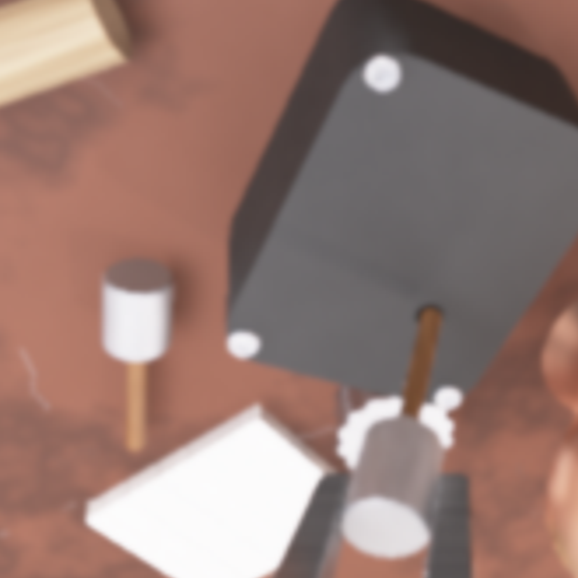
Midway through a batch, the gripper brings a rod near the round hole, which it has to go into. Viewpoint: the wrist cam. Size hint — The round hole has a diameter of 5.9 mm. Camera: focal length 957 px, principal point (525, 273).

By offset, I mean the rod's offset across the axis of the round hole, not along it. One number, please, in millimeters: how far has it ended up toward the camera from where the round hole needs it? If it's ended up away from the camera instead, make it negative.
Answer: +4.5 mm
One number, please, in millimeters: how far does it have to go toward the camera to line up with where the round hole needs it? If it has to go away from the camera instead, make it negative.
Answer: -4.5 mm
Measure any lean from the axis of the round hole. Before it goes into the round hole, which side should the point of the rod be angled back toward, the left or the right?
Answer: It should be angled back toward the left.
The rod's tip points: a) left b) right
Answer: b
